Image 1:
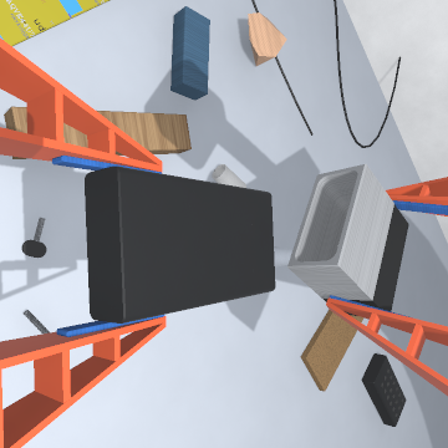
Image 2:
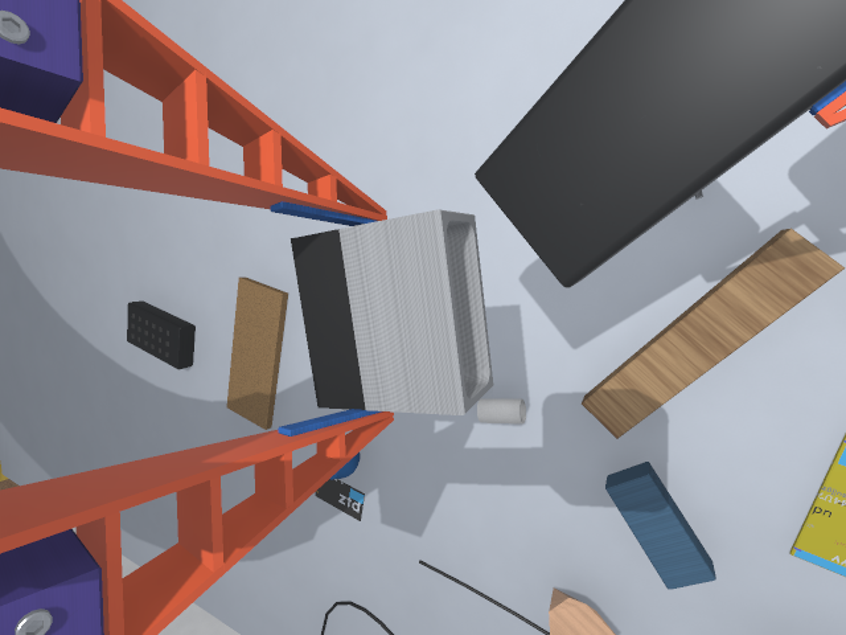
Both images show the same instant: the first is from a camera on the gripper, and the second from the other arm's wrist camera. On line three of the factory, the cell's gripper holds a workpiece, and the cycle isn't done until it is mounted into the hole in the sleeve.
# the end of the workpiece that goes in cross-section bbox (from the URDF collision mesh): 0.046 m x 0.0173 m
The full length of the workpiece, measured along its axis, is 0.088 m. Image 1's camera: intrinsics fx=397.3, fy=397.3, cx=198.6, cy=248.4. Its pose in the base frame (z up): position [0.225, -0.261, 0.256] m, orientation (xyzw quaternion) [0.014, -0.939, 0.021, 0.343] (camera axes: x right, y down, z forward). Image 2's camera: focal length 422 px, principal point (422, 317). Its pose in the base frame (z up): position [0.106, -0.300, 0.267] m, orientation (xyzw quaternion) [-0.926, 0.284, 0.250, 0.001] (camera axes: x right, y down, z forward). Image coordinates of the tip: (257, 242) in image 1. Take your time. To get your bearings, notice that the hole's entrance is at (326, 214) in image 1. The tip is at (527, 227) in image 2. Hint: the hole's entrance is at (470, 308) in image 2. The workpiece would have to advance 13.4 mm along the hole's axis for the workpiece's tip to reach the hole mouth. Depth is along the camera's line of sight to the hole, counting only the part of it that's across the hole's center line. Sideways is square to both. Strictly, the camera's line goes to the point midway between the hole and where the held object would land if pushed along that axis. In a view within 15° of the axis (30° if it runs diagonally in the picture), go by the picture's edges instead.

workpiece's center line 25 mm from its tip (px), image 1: (226, 242)
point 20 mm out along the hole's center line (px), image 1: (303, 189)
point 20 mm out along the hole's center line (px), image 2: (540, 303)
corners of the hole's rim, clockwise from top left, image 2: (445, 219), (473, 222), (490, 380), (466, 403)
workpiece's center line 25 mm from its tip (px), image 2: (592, 167)
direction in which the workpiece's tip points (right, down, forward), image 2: [-0.58, 0.55, 0.60]
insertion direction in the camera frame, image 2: [-0.88, 0.06, 0.47]
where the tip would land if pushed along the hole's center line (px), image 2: (487, 234)
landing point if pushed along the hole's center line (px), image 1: (274, 256)
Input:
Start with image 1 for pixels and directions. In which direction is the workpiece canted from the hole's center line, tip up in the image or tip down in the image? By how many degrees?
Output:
18° up
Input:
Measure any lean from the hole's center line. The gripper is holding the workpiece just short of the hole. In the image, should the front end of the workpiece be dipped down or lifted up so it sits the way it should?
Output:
down
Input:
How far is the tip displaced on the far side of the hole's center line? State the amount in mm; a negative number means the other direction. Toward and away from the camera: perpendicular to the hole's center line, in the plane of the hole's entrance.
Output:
4
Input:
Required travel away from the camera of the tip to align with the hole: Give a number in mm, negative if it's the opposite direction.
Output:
-4
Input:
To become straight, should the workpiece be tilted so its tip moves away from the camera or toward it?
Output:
It should be tilted so its tip moves toward the camera.
